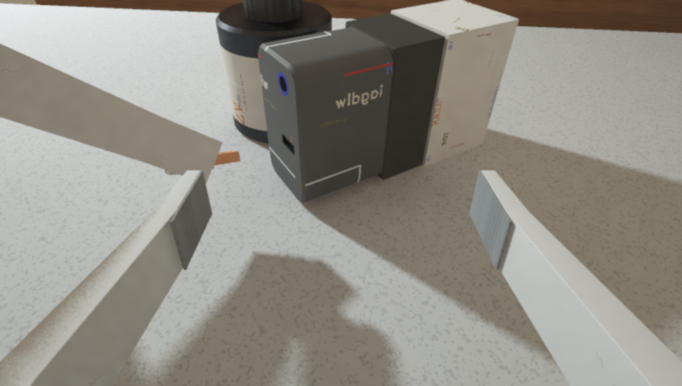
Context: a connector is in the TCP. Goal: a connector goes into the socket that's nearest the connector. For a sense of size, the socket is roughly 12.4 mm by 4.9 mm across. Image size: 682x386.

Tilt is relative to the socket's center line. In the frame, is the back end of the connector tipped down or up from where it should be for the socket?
up
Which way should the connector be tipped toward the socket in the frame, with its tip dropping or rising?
rising
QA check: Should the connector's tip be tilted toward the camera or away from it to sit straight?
The tip should be tilted 4° toward the camera.
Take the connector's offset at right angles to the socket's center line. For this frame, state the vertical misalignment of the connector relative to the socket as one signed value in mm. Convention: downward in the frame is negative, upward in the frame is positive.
+2 mm
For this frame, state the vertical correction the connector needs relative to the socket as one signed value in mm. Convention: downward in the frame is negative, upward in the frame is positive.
-2 mm
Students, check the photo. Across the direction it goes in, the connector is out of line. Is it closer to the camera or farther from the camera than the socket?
Farther
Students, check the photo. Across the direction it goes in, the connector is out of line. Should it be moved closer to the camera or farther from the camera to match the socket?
Closer
